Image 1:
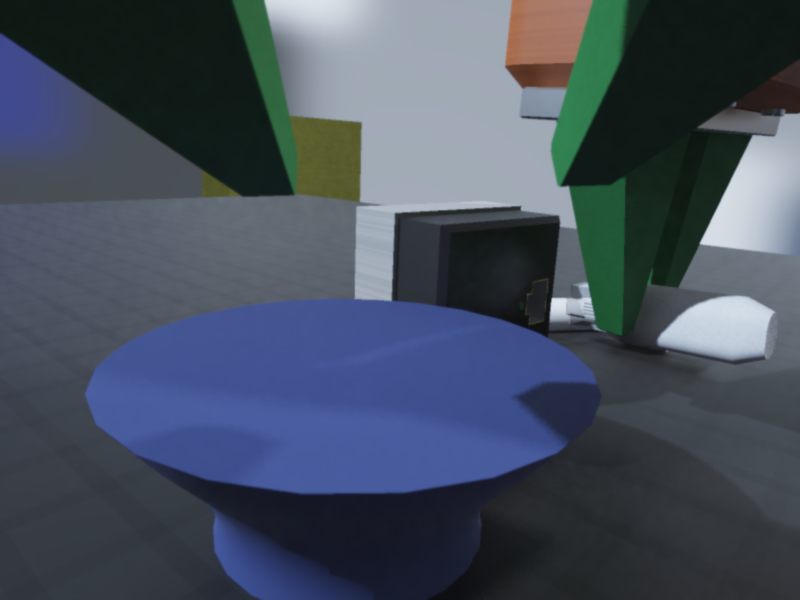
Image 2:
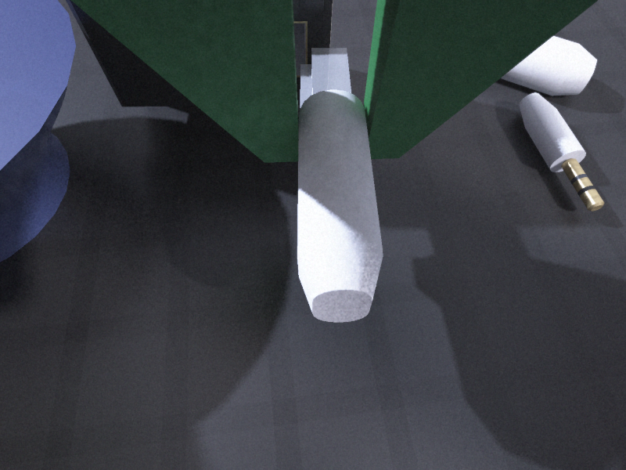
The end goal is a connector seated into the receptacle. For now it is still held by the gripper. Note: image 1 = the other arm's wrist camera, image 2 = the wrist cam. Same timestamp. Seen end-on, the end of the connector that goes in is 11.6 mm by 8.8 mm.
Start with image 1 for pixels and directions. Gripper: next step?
Swing the connector's back end 3.6° toward the bottom of the picture, pivoting on its tip. Shift the connector 2.2 mm toward the bottom of the picture and 7.7 mm toward the viewer. Then slide it straight in.
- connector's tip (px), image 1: (576, 303)
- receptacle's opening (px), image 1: (538, 301)
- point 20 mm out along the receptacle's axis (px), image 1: (602, 317)
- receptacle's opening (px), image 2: (288, 50)
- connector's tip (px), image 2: (328, 74)
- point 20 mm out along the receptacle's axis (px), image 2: (288, 121)
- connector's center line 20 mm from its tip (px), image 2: (332, 145)
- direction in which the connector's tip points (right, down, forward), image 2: [-0.01, -0.84, 0.55]
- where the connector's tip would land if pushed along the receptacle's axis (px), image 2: (326, 50)
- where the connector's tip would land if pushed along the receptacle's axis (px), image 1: (554, 297)
